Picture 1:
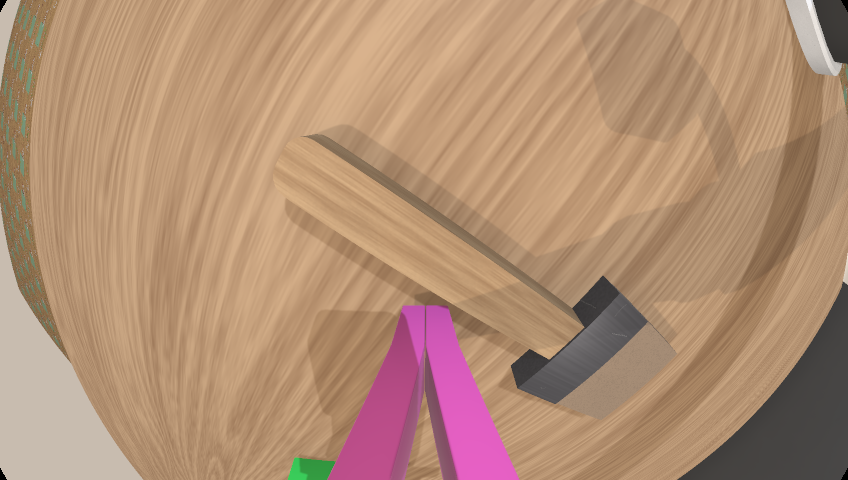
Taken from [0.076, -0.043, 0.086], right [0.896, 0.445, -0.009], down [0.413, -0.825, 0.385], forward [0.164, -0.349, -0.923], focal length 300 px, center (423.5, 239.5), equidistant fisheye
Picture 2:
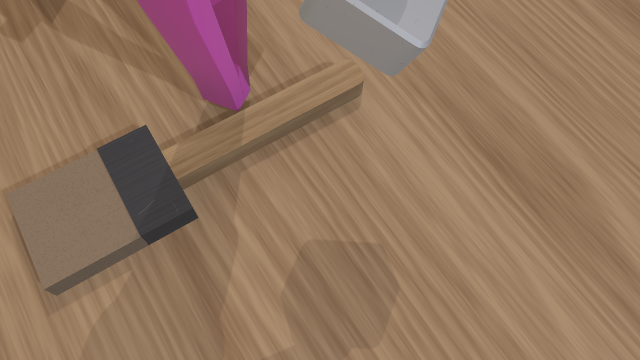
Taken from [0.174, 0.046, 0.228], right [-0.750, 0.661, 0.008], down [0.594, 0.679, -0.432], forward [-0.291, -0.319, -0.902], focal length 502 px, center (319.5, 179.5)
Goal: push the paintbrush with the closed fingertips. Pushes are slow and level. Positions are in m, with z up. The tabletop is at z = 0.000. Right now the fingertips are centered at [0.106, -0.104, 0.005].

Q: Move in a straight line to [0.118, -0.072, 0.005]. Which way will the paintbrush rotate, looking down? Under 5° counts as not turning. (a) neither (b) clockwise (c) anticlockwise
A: b

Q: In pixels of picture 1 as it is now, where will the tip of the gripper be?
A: [503, 271]

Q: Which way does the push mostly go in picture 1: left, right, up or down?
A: right

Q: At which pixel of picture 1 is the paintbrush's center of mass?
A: [563, 335]
